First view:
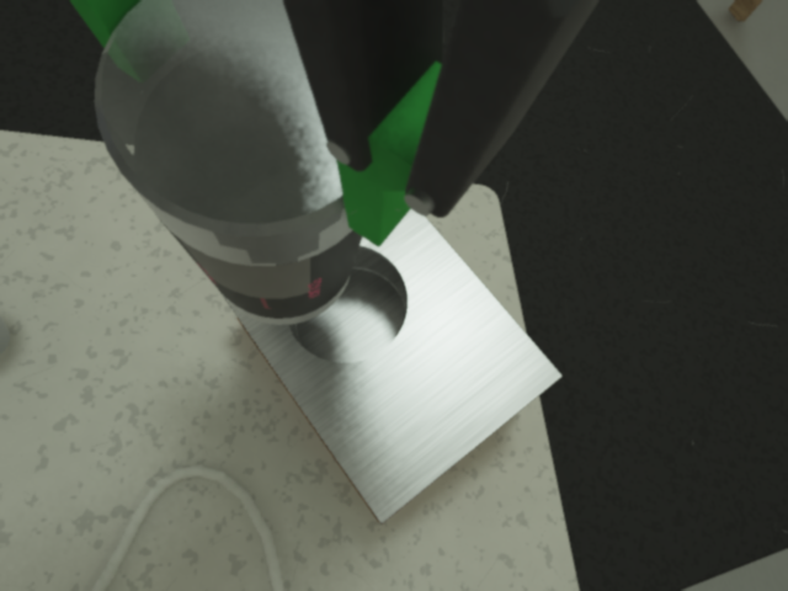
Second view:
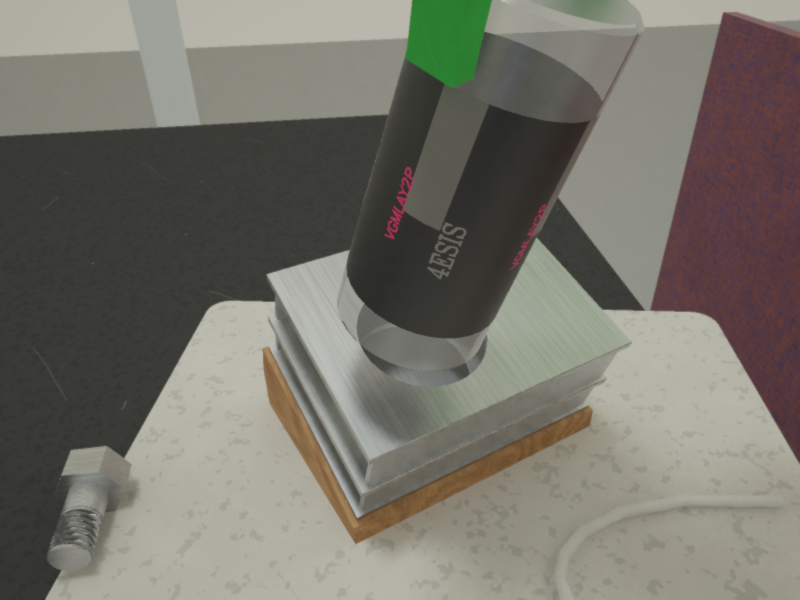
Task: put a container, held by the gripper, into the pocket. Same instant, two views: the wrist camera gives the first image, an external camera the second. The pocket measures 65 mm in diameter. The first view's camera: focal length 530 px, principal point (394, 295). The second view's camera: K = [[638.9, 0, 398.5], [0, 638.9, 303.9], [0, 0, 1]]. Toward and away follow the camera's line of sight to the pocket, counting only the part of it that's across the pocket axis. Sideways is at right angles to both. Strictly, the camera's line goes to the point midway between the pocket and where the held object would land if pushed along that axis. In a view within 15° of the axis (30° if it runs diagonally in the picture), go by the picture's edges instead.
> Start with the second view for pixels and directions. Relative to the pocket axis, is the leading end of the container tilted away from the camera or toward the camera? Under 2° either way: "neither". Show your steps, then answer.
If it were straight, the container would be seen about 40° from end-on
It's seen about 50° from end-on
Its back end leans 50 - 40 = 10° away from the camera, so its leading end points toward the camera
=> Toward
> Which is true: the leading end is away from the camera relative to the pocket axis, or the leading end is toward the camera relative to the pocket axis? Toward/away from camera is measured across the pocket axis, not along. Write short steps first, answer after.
The second view: leading end at (409, 316), pocket at (422, 330)
The first view: leading end at (283, 257), pocket at (346, 301)
Let g be the gap along the axis, d the offset away from the second view's camera, and s the offset to the right in the second view
s ≈ -7.1 mm
In the second view it looks 4.3 mm out along the axis: 0.63 g + 0.78 d + 0.01 s = 4.3
In the first view it looks -21.9 mm across the axis (right is positive): 0.93 d - 0.36 s = -21.9
Solving: g = 39.5 mm, d = -26.3 mm
=> Toward
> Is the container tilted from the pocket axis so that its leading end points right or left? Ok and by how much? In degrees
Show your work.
Leading end at (409, 316)
50 mm back along its center line: (447, 220)
If it were straight, that would be at (430, 229)
The difference has a component of 14.4 px right
At about 2.75 px/mm, that's 14.4 / 2.75 = 5.2 mm
Its back end leans asin(5.2 / 50) = 6° that way, so its leading end points left
=> Left, 6°
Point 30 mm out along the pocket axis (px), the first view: (340, 282)
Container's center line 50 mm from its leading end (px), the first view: (276, 221)
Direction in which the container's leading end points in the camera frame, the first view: [-0.15, 0.19, 0.97]
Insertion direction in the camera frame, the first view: [0.00, 0.31, 0.95]
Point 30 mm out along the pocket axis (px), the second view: (433, 290)
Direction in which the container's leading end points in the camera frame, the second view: [-0.27, 0.72, 0.64]
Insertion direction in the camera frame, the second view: [-0.14, 0.64, 0.76]
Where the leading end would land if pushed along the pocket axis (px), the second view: (397, 369)
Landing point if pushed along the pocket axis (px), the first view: (298, 284)
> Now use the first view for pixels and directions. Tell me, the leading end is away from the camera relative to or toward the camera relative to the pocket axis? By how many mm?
Away, 18.5 mm
